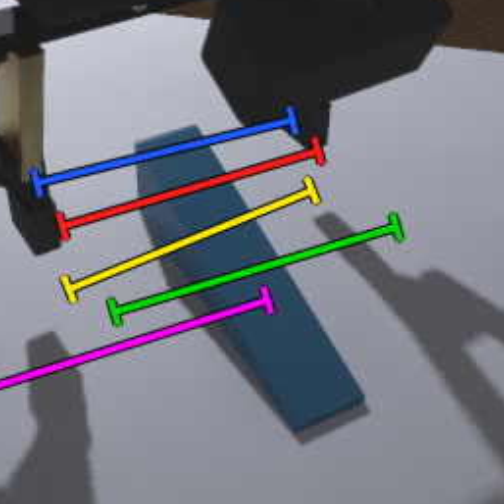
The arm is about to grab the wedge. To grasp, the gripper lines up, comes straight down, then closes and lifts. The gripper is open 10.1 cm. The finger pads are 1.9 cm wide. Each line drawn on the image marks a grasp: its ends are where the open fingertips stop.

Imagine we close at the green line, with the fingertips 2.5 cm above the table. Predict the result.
The fingers miss it, and close on air.
